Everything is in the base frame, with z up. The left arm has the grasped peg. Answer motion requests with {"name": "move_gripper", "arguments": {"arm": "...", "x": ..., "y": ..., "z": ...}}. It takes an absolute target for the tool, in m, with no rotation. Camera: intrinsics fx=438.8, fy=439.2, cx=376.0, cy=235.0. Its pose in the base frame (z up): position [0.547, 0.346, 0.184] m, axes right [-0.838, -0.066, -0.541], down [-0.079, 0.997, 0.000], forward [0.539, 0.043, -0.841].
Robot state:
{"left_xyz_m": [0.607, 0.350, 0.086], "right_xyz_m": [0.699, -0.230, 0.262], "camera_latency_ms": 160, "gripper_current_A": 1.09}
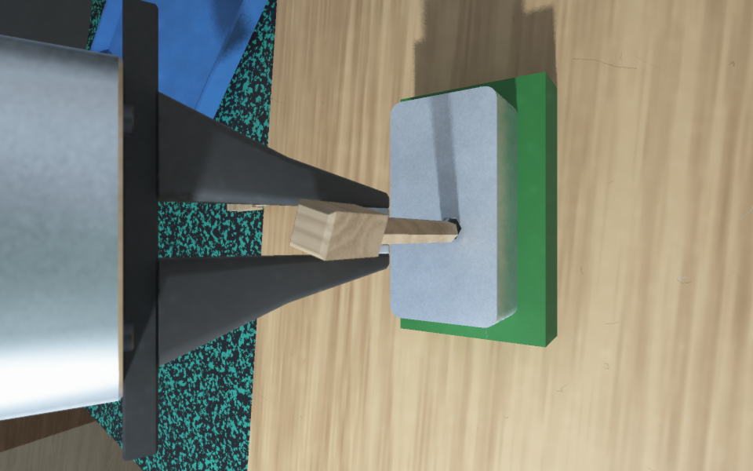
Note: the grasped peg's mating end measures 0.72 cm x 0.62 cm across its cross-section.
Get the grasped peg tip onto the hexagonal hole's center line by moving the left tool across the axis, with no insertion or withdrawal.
{"name": "move_gripper", "arguments": {"arm": "left", "x": 0.608, "y": 0.349, "z": 0.086}}
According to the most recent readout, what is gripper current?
1.09 A
